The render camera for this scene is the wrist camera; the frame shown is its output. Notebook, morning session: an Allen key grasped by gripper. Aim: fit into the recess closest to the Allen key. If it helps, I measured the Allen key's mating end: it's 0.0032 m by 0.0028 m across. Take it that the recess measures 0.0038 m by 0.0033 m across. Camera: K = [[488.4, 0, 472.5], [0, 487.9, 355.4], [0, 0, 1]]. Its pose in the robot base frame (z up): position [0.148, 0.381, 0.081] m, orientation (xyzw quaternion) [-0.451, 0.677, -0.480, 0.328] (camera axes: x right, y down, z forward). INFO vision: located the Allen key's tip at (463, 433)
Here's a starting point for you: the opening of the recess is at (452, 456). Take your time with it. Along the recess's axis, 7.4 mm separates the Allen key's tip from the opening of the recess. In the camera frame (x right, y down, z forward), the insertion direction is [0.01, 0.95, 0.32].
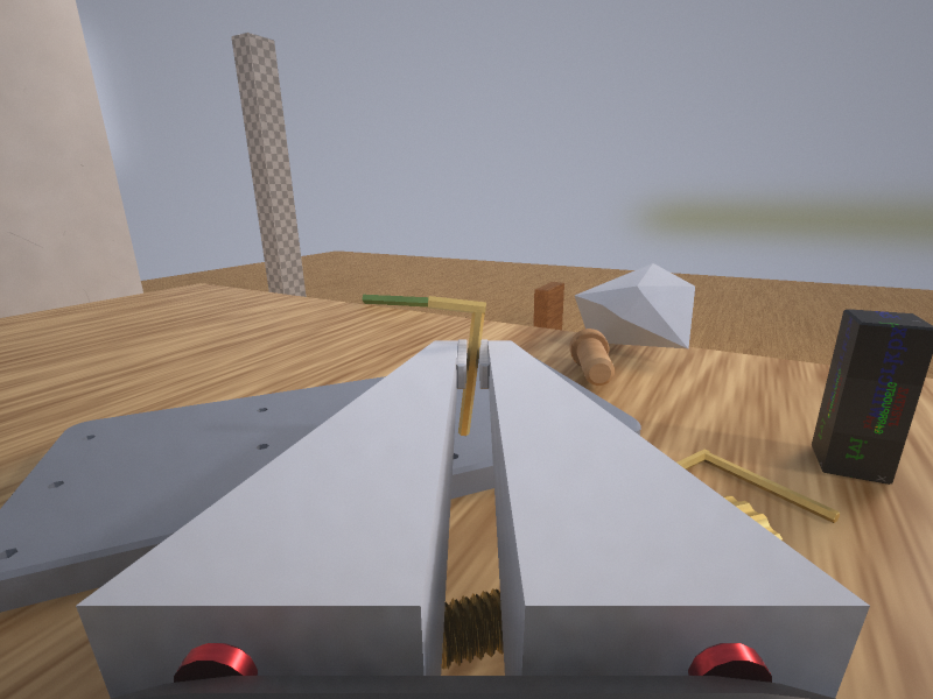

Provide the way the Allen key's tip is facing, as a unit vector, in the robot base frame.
[0.08, 0.10, -0.99]
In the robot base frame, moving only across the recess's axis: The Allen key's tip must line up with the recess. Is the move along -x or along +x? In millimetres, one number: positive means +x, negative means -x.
1
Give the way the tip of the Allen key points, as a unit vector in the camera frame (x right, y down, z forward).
[-0.11, 0.93, 0.36]
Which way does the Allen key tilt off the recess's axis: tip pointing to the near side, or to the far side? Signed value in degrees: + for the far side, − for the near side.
3
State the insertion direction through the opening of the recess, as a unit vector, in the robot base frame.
[0.00, 0.00, -1.00]
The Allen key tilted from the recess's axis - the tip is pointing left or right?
Left
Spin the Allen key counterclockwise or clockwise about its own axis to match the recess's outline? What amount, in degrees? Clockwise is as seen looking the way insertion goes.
Can't tell exactly from this view: probably between 17 degrees counterclockwise and 64 degrees counterclockwise. I'd look again from closer, or from another side.
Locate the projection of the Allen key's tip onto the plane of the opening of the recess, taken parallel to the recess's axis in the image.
(464, 456)
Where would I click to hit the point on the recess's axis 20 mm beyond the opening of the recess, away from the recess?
(451, 392)
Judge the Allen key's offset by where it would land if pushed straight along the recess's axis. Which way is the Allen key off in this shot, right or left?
It's off to the right.
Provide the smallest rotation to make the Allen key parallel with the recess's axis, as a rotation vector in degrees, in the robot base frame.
[-6, 5, 0]
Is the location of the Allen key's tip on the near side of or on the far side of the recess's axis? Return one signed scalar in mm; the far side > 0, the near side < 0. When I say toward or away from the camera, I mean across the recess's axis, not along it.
0
